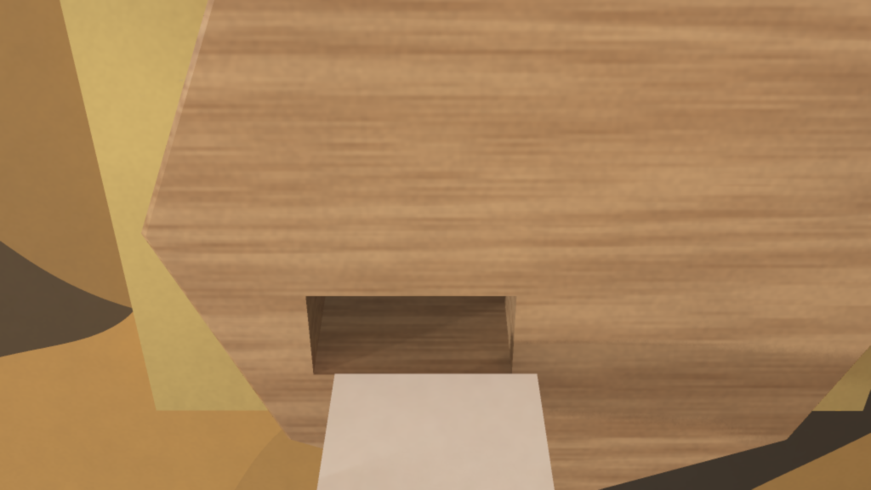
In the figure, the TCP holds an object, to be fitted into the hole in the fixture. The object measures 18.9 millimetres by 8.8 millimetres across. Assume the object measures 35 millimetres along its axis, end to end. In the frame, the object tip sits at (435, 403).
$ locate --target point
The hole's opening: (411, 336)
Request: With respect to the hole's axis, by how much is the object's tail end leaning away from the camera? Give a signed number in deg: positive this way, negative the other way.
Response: -6.0

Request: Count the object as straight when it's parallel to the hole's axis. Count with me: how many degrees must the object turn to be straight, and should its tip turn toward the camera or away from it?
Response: 6.0 degrees, toward the camera.

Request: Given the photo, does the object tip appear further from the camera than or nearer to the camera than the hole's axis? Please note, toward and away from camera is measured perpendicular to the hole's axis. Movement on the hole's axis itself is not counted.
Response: further

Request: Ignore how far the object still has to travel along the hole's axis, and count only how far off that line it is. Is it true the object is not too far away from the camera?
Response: No
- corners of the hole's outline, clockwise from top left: (305, 296), (516, 296), (511, 374), (313, 374)
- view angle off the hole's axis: 40.8 degrees
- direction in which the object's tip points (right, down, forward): [0.00, -0.49, 0.87]
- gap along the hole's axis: 0.006 m
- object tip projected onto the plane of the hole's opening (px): (435, 363)
